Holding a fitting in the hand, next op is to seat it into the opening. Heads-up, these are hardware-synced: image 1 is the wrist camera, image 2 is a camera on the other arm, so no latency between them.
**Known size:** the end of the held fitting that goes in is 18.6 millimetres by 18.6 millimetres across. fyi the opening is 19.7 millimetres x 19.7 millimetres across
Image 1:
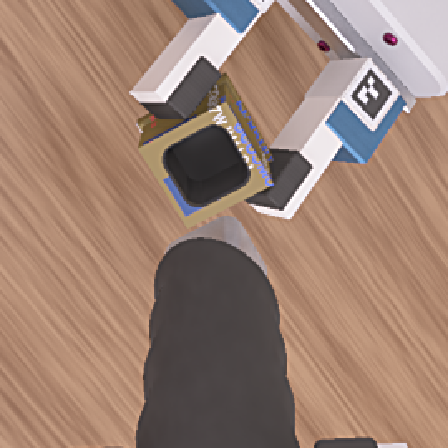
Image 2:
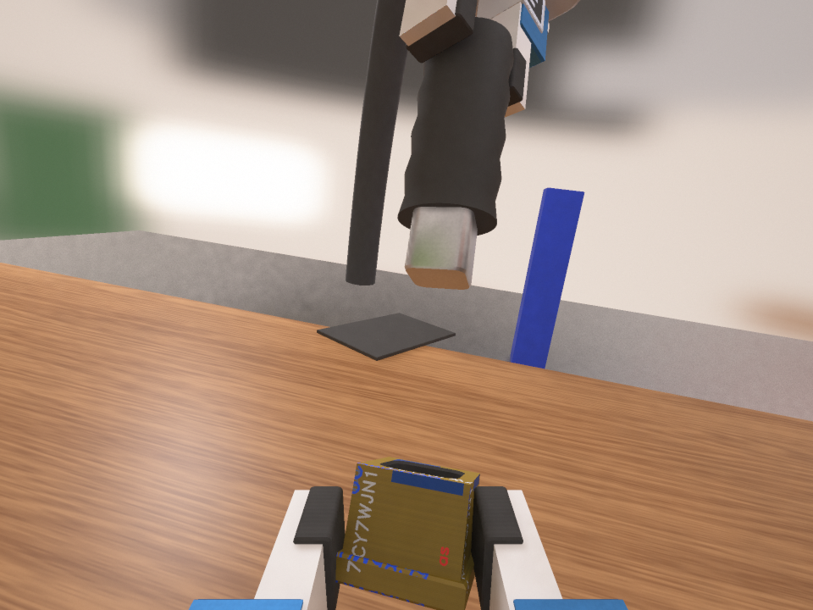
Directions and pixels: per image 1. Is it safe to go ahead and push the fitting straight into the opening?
Not yet. Shift the fitting 2.0 mm left and 2.1 mm closer to the camera. Then guide it straight in.
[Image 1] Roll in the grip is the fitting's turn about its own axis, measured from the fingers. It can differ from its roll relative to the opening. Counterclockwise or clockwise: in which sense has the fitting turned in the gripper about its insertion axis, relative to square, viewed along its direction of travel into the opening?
Counterclockwise
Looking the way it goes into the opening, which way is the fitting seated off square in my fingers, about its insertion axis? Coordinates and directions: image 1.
Counterclockwise
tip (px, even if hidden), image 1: [216, 260]
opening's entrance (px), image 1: [206, 166]
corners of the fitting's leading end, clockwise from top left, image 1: [162, 247], [232, 211], [269, 274], [201, 308]
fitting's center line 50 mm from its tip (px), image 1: [220, 400]
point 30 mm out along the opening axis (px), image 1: [206, 209]
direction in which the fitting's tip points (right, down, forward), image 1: [-0.04, -0.30, 0.95]
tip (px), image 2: [438, 279]
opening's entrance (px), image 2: [423, 468]
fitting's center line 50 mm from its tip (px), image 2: [457, 136]
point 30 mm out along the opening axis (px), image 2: [437, 359]
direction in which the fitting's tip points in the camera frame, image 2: [-0.14, 0.96, -0.24]
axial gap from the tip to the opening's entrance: 54.0 mm
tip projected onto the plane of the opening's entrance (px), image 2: [413, 467]
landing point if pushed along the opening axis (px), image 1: [213, 173]
